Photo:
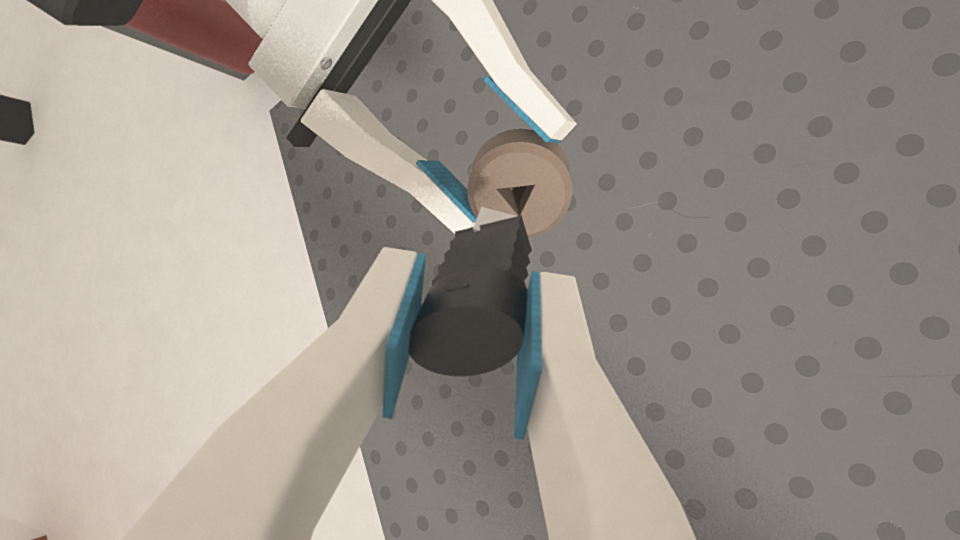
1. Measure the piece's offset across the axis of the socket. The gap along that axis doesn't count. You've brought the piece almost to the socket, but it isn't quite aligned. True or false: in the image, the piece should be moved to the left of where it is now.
False

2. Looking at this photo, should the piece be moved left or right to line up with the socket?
It should be moved right.

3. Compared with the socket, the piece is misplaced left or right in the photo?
Left

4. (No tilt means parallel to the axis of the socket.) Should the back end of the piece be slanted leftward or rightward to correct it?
It should be slanted rightward.

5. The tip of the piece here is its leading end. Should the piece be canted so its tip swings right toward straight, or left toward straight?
Left

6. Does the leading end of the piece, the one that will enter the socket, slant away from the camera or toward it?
away

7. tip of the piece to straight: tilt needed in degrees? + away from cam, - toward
-5°

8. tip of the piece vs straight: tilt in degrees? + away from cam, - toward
+5°

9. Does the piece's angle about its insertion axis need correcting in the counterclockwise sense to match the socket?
Yes.

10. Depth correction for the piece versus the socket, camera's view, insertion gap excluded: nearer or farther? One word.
farther
